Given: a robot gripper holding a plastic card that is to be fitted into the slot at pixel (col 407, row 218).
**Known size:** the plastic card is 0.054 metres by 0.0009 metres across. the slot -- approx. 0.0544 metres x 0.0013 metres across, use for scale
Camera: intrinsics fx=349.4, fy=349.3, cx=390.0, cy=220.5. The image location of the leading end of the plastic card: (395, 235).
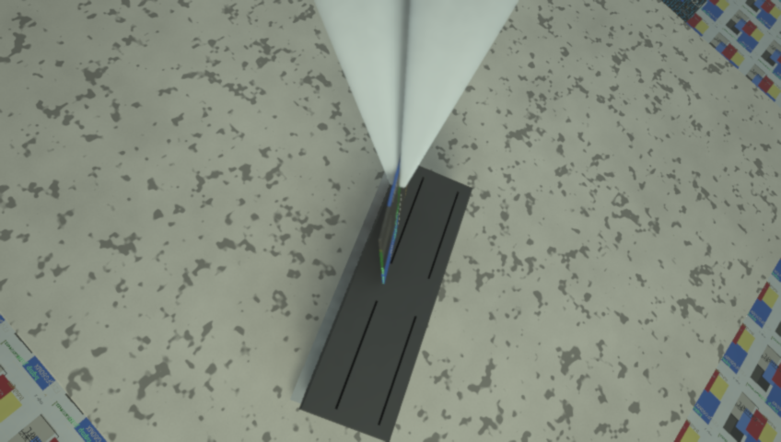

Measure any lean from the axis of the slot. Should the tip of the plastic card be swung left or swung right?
It should be swung left.

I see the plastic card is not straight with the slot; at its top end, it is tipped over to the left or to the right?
It is tipped to the left.

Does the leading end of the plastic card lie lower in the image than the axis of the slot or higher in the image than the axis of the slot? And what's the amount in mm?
Lower, 10.2 mm

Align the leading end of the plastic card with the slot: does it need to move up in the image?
Yes

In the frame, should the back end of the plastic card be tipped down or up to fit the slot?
down

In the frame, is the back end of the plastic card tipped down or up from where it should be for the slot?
up

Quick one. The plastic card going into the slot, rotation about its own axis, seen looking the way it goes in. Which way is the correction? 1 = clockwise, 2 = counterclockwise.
1

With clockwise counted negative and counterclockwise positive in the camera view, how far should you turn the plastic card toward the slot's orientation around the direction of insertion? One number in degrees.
-7.2°
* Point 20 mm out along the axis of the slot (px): (415, 208)
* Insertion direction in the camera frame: [-0.15, 0.24, 0.96]
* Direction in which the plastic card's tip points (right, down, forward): [-0.01, 0.32, 0.95]
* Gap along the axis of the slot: 2.4 mm
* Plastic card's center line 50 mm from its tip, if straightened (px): (415, 210)
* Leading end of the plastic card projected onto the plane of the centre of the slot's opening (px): (394, 236)
